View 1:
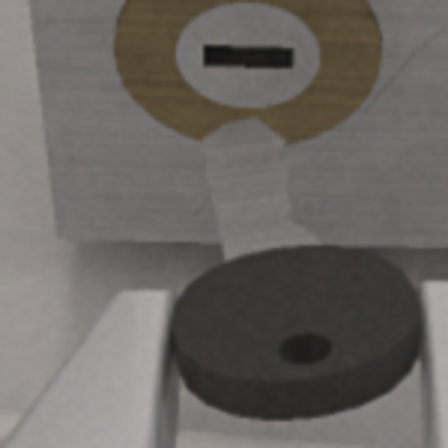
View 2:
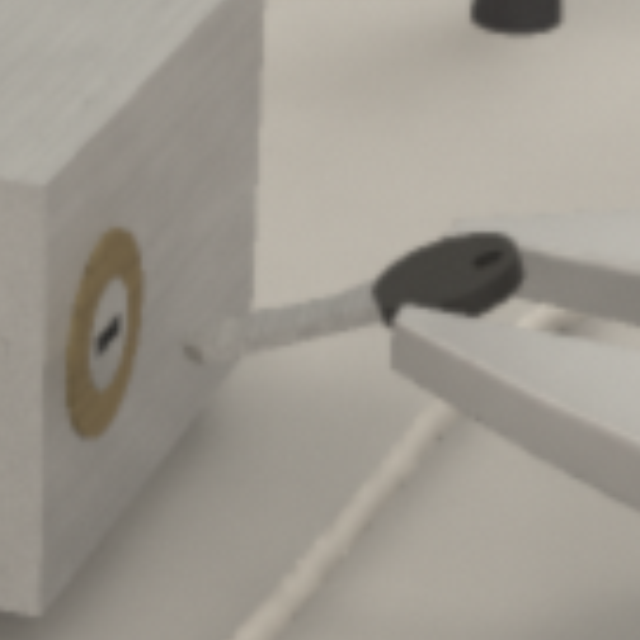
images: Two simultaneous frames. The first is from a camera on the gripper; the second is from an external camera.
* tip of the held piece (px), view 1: (245, 131)
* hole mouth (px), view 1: (248, 56)
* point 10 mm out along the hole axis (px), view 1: (245, 126)
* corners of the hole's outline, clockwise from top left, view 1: (202, 44), (294, 47), (293, 68), (203, 66)
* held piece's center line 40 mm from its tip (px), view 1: (305, 359)
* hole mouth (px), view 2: (108, 334)
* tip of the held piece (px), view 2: (185, 346)
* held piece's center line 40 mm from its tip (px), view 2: (482, 273)
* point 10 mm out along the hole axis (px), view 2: (181, 346)
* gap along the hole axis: 10.6 mm
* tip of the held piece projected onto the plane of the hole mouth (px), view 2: (108, 334)
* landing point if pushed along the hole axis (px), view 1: (248, 56)
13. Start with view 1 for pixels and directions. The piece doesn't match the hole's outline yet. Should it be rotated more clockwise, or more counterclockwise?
It should be rotated more clockwise.
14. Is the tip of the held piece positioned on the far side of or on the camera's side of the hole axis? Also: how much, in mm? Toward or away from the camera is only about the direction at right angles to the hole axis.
0.0 mm
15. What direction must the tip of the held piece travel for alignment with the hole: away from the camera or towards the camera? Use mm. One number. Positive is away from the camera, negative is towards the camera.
0.0
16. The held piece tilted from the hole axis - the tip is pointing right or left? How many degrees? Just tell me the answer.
left, 7°
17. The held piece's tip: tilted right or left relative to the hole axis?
left
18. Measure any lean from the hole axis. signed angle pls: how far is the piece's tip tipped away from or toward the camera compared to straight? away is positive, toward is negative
+21°
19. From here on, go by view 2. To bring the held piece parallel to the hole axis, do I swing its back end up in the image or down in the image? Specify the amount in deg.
down, 22°
